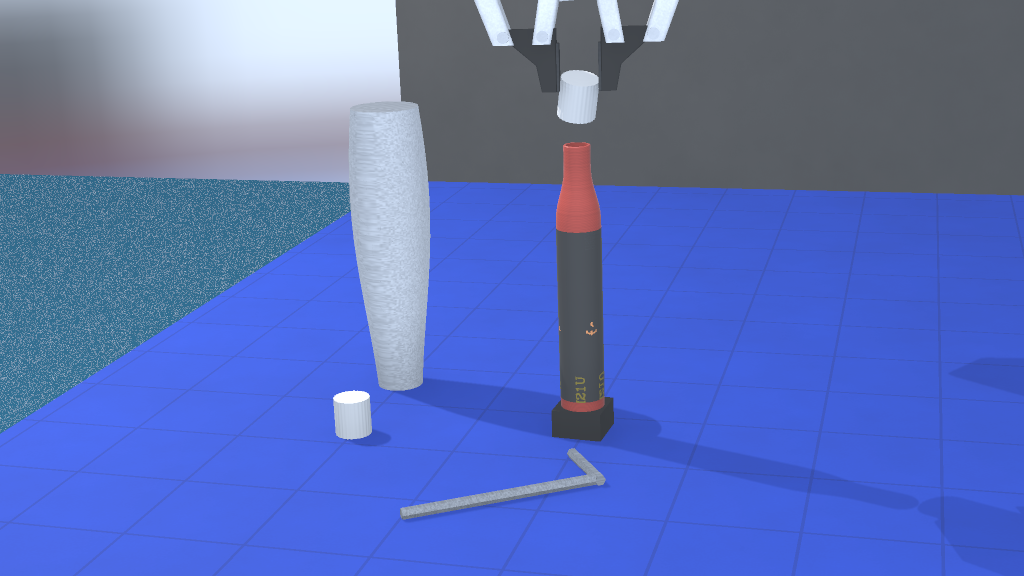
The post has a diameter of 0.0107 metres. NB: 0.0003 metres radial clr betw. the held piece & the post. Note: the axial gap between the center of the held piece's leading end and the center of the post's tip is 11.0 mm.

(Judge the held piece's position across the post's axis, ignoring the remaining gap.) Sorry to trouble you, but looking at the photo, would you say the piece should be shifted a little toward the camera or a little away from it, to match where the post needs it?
toward
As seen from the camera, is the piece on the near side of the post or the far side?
far
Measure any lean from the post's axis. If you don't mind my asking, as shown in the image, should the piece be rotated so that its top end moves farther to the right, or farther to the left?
Its top end should move 7° farther to the left.
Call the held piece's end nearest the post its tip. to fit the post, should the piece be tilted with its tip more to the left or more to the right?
right
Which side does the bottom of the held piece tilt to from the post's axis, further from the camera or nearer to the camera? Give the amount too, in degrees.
Further, 16°
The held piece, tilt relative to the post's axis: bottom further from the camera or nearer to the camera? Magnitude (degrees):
Further, 16°
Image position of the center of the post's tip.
(576, 144)
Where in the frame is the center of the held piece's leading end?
(576, 115)
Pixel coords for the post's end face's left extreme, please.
(563, 145)
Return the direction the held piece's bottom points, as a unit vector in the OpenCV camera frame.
[-0.08, 0.84, 0.54]
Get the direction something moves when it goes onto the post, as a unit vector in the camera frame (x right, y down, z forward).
[0.04, 0.96, 0.28]
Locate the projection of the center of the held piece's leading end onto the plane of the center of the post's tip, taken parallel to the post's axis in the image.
(576, 142)
